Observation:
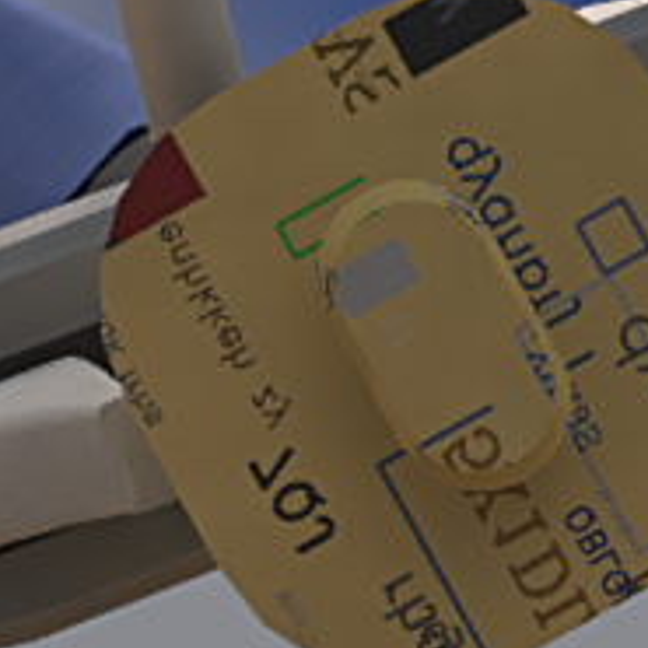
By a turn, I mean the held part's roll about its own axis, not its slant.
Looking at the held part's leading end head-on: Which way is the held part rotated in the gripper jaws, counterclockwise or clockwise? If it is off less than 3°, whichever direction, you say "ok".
counterclockwise
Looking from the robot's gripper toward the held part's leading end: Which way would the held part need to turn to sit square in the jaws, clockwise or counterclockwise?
counterclockwise
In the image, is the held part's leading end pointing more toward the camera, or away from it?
toward
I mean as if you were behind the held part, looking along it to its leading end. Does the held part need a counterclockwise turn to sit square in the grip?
yes
